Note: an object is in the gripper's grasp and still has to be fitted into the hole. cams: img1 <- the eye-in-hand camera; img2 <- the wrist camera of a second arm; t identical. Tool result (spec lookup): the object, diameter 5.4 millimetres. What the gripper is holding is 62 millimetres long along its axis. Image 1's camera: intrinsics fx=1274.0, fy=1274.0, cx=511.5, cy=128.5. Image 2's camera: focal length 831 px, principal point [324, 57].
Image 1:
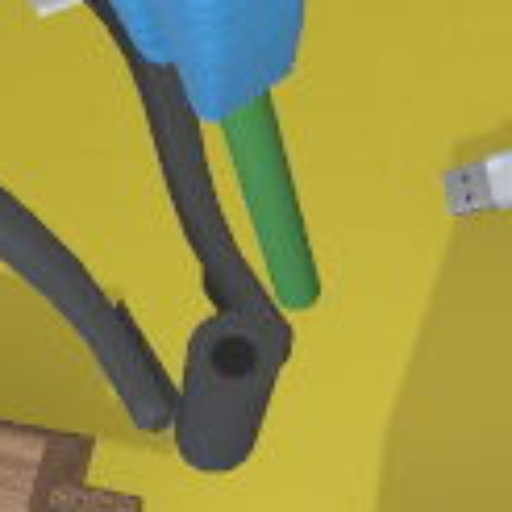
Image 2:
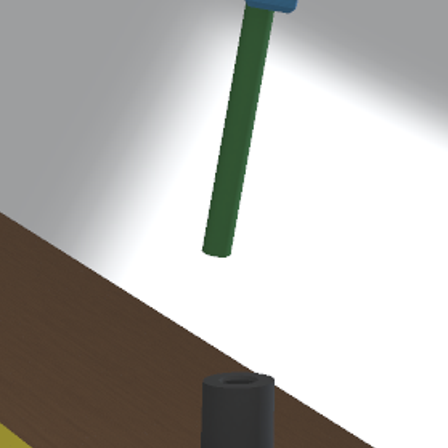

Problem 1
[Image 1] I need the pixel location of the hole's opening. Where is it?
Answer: [235, 353]

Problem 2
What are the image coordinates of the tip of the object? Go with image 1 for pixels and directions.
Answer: [298, 290]

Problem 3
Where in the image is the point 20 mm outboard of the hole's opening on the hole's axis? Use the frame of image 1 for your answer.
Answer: [248, 297]

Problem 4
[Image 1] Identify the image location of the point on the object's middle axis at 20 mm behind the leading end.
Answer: [273, 204]

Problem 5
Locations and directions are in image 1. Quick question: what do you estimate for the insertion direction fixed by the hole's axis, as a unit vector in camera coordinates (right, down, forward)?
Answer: [-0.26, 0.49, 0.83]

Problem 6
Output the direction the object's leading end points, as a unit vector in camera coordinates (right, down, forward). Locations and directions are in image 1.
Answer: [0.00, 0.57, 0.82]

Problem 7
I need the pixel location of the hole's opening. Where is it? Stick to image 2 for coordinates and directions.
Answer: [238, 379]

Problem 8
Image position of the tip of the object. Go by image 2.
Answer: [216, 252]

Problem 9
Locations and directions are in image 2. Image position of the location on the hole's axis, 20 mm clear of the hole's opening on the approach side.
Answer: [241, 264]

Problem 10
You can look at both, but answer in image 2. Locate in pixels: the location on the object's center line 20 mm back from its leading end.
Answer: [235, 147]

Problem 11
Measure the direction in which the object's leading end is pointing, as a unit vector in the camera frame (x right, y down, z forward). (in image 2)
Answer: [-0.18, 0.98, 0.06]

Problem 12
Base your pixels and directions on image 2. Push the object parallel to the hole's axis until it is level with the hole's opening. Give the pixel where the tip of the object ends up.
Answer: [212, 376]

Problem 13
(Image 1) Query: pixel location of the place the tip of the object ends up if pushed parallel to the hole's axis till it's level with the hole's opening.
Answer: [278, 353]

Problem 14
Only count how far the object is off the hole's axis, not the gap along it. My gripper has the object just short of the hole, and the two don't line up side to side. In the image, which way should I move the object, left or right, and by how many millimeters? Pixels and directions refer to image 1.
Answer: Left, 5.5 mm

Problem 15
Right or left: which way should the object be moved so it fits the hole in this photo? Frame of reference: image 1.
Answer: left

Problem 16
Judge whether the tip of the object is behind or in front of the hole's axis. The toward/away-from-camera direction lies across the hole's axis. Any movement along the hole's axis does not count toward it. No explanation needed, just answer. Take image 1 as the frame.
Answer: behind

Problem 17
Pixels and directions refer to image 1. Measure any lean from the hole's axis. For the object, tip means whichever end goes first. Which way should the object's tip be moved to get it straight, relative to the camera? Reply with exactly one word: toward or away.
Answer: away

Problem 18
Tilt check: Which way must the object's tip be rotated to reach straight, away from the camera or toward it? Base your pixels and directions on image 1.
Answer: The tip must be rotated 2° away from the camera.
